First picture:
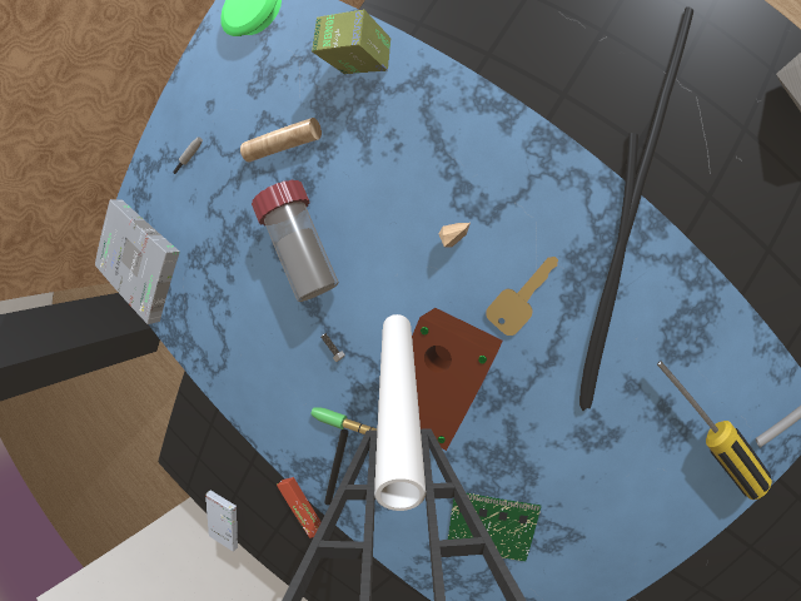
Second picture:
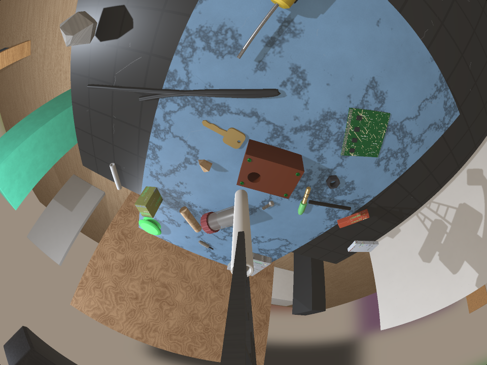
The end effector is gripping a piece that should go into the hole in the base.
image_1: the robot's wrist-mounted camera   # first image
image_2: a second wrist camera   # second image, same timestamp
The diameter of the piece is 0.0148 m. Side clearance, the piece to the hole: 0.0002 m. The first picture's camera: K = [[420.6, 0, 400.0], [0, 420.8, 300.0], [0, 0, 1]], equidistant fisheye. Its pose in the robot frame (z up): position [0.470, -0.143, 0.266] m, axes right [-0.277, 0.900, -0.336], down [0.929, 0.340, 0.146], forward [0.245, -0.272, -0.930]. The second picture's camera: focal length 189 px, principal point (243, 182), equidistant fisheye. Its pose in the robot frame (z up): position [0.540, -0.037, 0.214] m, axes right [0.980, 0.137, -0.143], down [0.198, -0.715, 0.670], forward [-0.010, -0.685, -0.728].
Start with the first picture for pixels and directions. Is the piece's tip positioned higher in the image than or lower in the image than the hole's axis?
Higher
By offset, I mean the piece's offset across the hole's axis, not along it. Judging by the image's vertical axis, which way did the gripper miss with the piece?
Up
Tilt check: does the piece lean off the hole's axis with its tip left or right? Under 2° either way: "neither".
Left
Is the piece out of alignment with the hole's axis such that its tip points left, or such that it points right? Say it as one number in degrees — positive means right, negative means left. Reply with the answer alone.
-20
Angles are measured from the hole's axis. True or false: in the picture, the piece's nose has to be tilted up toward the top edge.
False
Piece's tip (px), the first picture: (396, 327)
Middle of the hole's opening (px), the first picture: (437, 359)
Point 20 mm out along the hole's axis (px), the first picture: (427, 370)
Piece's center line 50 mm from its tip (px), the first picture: (397, 376)
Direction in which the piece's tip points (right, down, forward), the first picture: [-0.02, -0.35, 0.93]
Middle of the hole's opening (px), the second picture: (254, 177)
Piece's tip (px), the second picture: (241, 195)
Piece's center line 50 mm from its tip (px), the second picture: (241, 217)
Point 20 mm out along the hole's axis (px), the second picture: (252, 190)
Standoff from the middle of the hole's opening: 6.7 mm
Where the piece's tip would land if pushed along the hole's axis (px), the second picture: (242, 191)
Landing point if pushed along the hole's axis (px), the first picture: (401, 325)
